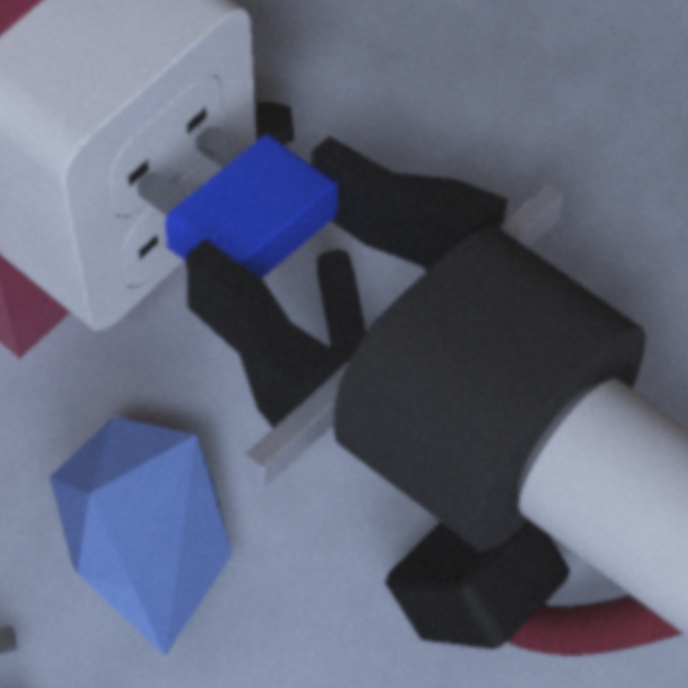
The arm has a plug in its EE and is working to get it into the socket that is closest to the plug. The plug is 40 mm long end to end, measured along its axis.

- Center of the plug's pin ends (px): [173, 159]
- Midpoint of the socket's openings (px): [167, 146]
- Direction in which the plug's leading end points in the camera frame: [-0.77, -0.58, 0.27]
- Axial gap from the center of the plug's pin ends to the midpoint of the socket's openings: 1.9 mm
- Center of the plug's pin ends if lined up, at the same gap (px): [173, 150]
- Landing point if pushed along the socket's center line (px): [168, 154]
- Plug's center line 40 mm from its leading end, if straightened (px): [286, 247]

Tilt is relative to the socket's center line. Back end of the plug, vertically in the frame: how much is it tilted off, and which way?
2°, up

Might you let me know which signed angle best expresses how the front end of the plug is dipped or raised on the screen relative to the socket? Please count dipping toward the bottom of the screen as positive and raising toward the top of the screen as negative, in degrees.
+2°

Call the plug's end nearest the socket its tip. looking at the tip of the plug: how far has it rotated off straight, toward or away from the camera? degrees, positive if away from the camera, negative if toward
+3°

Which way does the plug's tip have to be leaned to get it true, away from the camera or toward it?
Toward

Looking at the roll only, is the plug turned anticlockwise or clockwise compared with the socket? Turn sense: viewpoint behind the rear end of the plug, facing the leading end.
Clockwise

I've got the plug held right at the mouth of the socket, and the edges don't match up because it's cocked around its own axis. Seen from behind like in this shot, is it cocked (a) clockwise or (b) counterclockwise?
a

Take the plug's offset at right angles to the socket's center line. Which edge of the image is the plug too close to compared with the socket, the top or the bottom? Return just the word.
bottom

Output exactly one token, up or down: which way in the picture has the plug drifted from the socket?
down

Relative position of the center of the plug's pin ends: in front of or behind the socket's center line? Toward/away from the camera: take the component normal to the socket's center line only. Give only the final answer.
Behind

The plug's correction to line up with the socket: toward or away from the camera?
Toward
